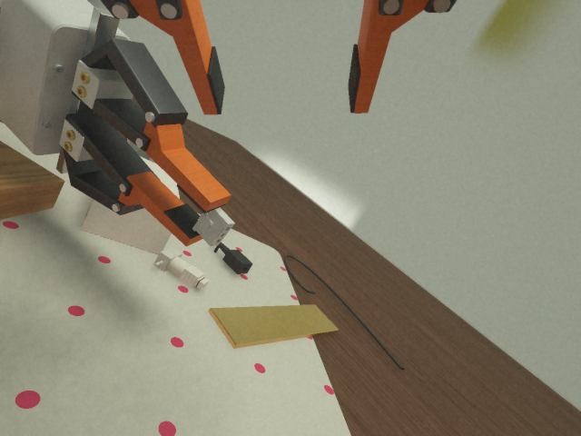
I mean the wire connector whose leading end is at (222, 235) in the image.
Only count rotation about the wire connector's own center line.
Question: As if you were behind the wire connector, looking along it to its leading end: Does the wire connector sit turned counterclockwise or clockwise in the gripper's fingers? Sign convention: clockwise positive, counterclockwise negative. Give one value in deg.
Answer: -15
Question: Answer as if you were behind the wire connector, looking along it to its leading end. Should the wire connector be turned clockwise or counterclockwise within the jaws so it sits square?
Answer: Clockwise
